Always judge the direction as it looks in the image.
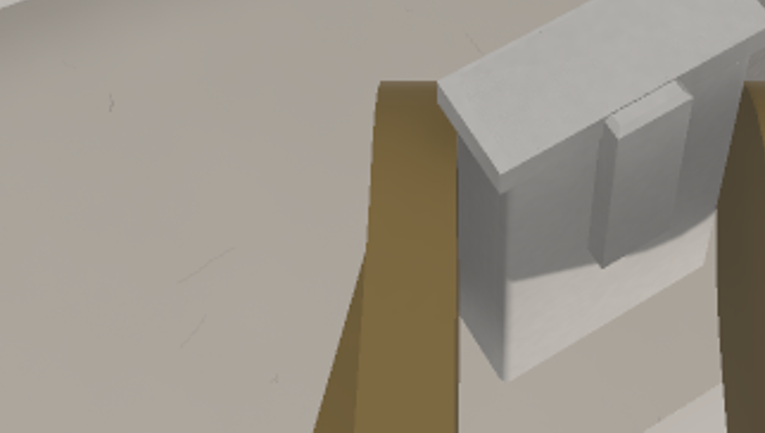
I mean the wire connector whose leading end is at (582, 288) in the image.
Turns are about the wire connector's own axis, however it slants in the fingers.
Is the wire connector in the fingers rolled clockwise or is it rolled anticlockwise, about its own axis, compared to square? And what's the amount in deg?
31.4 degrees anticlockwise

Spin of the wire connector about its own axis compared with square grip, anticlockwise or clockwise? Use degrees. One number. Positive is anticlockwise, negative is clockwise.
31.4

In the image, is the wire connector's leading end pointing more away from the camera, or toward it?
Away
